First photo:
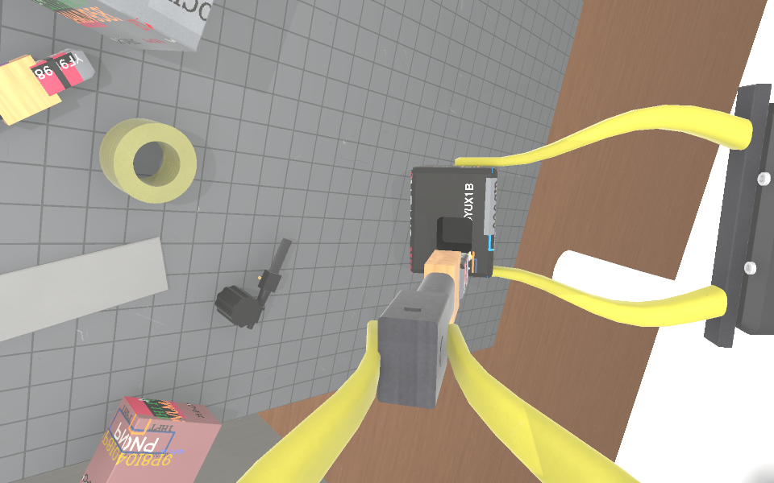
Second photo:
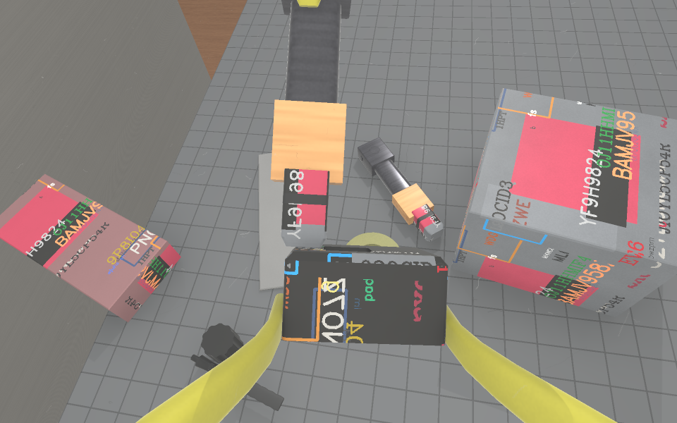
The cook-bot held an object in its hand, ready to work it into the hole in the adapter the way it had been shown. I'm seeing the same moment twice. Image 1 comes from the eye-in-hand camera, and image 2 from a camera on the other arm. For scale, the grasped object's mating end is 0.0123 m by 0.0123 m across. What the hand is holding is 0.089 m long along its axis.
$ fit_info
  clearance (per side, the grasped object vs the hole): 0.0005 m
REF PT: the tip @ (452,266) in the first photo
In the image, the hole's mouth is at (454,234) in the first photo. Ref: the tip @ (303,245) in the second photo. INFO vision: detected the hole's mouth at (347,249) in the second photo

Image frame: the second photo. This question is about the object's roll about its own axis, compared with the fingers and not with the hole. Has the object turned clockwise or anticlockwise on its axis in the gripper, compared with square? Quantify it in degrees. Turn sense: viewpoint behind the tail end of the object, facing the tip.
3° anticlockwise

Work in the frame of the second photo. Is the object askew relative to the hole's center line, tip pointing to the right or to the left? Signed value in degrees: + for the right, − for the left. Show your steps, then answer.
Tip at (303,245)
50 mm back along its center line: (313,69)
If it were straight, that would be at (311,68)
The difference has a component of 1.9 px to the right
At about 3.54 px/mm, that's 1.9 / 3.54 = 0.5 mm
Its tail end leans asin(0.5 / 50) = 1° that way, so its tip points to the left
So: -1

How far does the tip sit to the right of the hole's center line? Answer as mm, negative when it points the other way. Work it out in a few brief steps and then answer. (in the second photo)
Tip at (303,245), hole at (347,249)
Gap along the axis ≈ 0.4 mm
Pushed straight in, it lands at (303,247)
Its miss has a component of 43.3 px to the left
Scale that way ≈ 3.54 px/mm
Offset = 43.3 / 3.54 = 12.2 mm
So: -12.2
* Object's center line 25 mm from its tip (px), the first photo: (444,283)
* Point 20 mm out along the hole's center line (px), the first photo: (448,245)
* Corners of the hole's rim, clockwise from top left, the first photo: (437,216), (472,218), (471,253), (436,251)
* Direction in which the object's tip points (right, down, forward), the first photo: [0.24, -0.18, 0.95]
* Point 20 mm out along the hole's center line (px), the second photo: (350,178)
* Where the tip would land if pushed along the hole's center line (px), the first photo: (452,266)
